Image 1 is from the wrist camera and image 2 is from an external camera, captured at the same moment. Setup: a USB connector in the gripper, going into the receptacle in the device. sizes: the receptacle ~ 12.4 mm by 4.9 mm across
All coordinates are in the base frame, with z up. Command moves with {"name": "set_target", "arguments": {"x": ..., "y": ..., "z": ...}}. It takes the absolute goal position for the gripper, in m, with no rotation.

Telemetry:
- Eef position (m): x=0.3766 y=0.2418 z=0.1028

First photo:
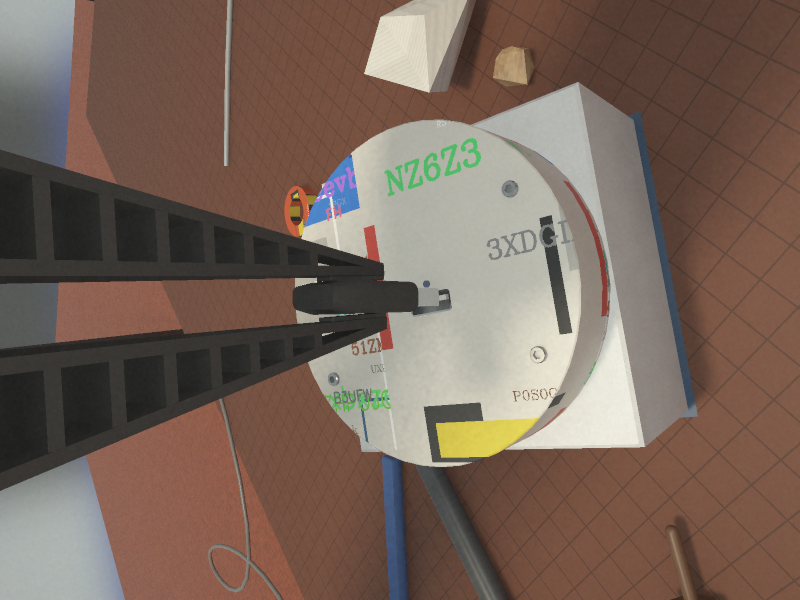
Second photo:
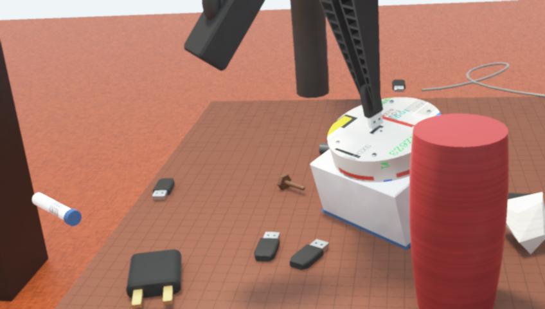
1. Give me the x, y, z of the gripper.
x=0.3766 y=0.2418 z=0.1028
